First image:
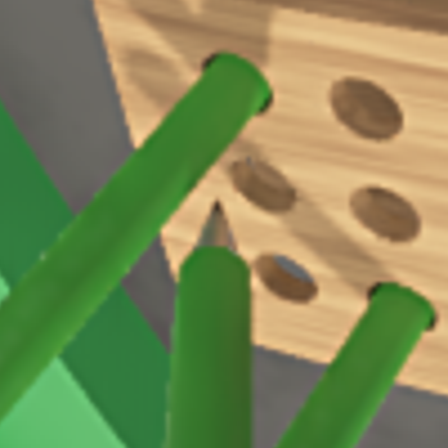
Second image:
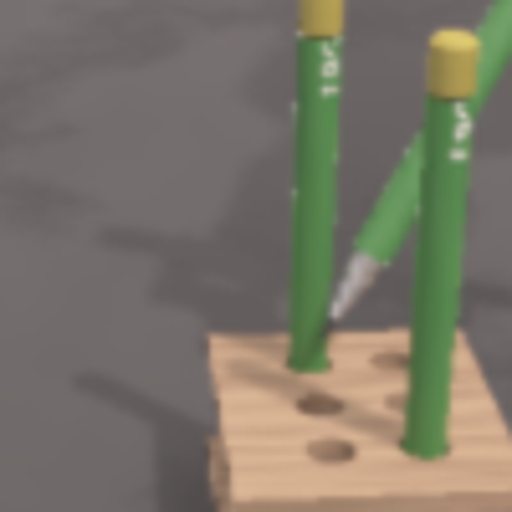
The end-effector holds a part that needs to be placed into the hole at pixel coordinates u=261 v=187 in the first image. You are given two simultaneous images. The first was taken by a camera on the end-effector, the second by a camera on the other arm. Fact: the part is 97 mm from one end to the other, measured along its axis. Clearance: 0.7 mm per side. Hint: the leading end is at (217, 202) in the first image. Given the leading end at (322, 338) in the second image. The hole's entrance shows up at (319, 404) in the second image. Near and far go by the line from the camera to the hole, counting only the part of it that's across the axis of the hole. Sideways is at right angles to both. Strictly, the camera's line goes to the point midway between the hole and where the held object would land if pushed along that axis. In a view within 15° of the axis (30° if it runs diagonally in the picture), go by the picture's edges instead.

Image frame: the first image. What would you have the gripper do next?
Tilt the part's tail end 16 degrees to the left and 32 degrees further from the camera, pivoting on its leading end. Move the part 3 mm to the right and 6 mm further from the camera. Then guide it straight in.
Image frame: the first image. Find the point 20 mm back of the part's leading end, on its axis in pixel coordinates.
(214, 289)
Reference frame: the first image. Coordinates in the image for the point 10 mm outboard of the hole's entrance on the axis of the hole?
(220, 240)
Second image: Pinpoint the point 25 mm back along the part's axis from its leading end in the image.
(391, 220)
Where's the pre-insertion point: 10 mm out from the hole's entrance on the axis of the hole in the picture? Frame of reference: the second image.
(321, 355)
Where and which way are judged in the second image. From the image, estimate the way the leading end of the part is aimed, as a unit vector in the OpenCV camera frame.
[-0.50, 0.86, 0.08]
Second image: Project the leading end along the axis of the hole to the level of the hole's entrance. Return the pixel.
(320, 386)
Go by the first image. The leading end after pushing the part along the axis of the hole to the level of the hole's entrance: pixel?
(260, 148)
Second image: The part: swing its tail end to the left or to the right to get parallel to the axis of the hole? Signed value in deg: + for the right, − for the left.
-28
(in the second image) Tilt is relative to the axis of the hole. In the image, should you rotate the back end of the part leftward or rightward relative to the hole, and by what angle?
Leftward, 28°
